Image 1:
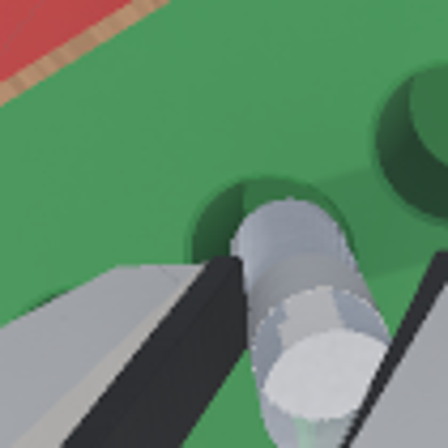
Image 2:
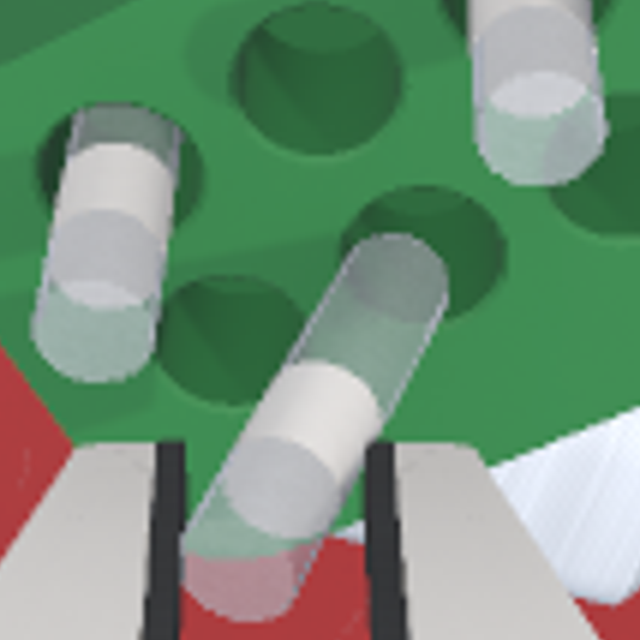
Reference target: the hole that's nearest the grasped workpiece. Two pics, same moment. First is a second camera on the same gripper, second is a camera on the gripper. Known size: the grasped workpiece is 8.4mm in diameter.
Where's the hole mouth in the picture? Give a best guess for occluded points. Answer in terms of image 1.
(269, 256)

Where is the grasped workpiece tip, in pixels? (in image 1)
(288, 250)

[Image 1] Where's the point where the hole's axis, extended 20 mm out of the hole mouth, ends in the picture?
(200, 333)

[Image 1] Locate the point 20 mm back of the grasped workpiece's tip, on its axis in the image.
(310, 319)

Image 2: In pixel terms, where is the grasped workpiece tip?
(400, 276)

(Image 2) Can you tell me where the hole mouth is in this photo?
(423, 260)

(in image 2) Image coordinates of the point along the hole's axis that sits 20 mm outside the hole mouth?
(425, 412)

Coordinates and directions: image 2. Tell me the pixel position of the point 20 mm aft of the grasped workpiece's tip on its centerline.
(318, 421)

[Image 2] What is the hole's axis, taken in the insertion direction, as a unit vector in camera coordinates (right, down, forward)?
[0.04, -0.60, 0.80]

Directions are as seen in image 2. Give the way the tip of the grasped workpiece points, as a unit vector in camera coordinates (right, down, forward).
[0.32, -0.57, 0.75]

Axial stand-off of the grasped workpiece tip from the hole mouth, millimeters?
1 mm

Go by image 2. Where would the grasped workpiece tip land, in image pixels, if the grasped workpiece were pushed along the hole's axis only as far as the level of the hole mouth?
(400, 268)

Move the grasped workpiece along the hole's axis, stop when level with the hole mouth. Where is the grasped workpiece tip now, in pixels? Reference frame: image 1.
(291, 246)

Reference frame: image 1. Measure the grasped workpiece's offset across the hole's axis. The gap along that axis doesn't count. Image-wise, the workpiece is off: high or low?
High

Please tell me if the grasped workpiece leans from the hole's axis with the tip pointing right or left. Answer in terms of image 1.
left

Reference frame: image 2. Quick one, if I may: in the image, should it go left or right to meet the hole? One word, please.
right

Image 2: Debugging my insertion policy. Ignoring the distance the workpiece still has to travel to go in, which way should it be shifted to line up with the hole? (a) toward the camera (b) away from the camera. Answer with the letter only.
a

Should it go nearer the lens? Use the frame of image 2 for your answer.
Yes
